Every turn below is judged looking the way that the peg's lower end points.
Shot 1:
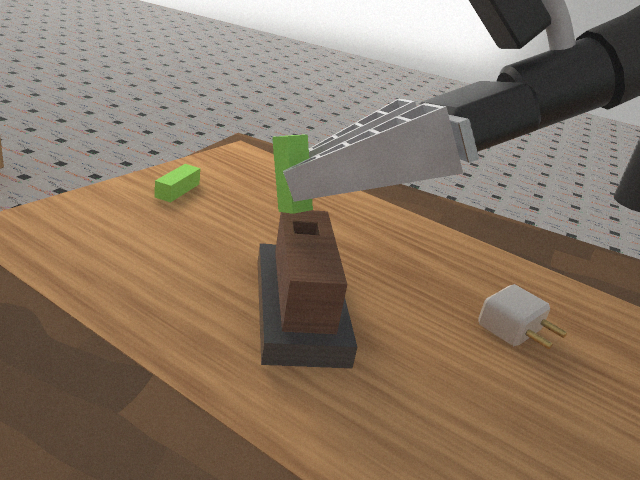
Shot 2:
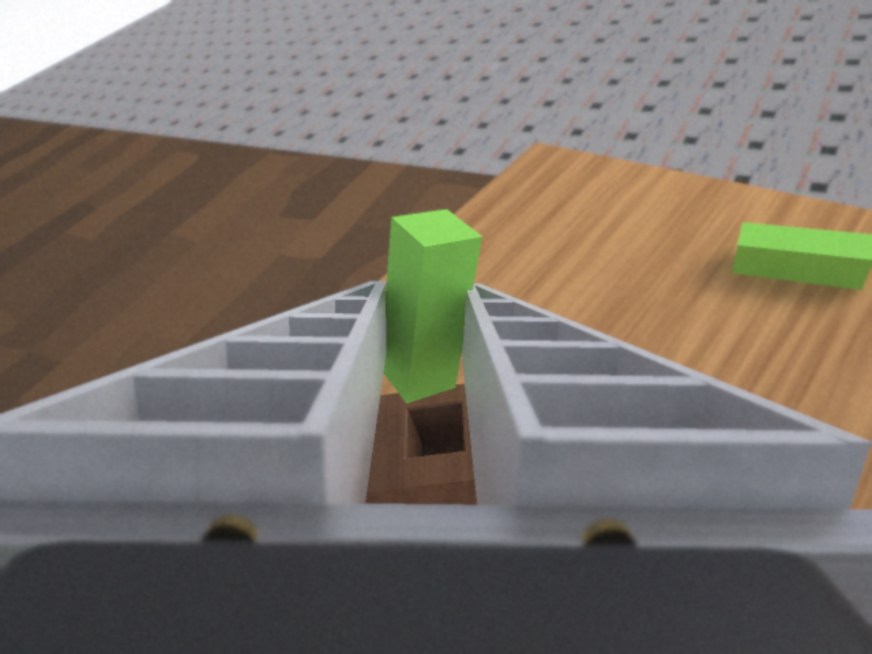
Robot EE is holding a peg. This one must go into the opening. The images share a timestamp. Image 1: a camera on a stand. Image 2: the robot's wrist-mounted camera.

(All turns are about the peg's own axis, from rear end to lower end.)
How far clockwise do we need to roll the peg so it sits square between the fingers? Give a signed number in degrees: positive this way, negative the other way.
31
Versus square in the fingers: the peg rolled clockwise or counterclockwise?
Counterclockwise
